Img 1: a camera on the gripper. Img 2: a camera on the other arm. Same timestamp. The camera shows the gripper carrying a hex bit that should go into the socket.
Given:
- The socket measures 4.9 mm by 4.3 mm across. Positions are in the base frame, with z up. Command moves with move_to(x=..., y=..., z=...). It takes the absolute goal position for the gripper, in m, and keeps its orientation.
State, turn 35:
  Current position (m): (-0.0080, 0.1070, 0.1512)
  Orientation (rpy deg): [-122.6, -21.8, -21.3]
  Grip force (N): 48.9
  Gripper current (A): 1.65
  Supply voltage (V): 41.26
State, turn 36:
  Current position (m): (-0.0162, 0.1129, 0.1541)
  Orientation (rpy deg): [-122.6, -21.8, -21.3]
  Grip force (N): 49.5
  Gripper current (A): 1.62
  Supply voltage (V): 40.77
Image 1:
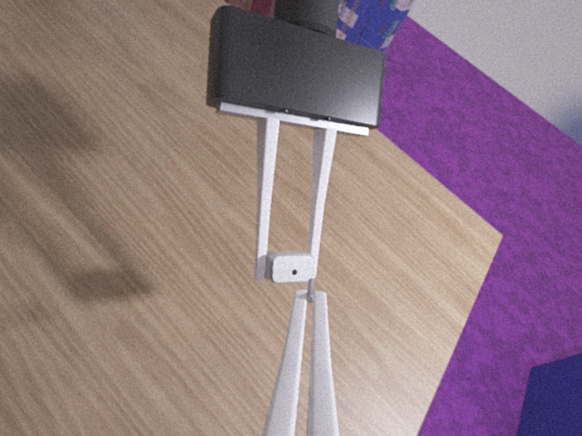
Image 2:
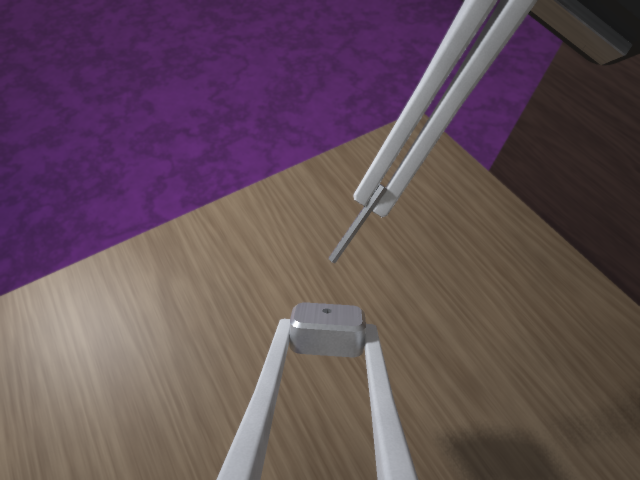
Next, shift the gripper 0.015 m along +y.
move_to(x=-0.0162, y=0.1279, z=0.1541)
